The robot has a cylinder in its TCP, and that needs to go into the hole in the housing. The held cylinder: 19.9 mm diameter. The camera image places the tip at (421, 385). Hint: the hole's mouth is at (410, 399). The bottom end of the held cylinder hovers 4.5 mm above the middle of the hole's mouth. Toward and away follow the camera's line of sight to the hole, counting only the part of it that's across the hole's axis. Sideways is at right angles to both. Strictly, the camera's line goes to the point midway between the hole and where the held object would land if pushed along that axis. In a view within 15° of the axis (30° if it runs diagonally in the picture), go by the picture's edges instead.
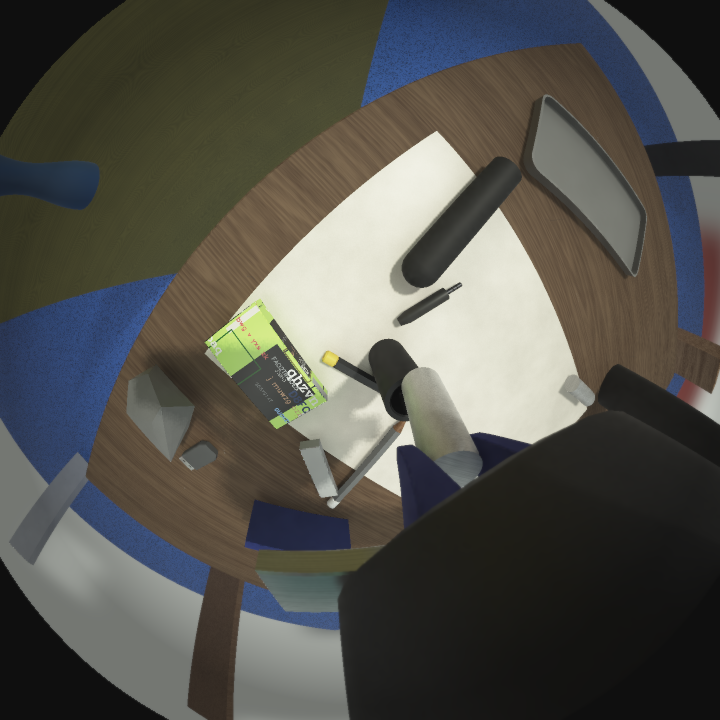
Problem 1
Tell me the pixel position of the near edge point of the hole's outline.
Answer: (401, 386)
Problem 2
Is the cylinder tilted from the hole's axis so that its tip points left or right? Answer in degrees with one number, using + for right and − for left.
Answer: 7
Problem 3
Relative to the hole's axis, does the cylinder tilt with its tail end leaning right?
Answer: No
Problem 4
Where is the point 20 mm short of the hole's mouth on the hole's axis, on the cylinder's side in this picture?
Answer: (421, 421)
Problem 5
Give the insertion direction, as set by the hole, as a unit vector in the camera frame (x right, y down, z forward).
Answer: [-0.12, -0.33, 0.94]
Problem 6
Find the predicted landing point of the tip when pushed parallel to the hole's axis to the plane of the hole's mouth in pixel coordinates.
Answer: (418, 381)
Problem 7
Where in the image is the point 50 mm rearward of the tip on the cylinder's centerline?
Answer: (448, 458)
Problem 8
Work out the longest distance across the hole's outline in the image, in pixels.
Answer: 38 px
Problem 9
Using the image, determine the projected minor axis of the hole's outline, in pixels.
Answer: 31 px
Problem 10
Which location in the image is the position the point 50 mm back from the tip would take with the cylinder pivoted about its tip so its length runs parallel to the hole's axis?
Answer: (464, 451)
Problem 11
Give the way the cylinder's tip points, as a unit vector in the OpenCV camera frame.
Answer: [-0.01, -0.37, 0.93]
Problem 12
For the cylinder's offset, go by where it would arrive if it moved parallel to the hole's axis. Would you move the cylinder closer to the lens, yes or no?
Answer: No
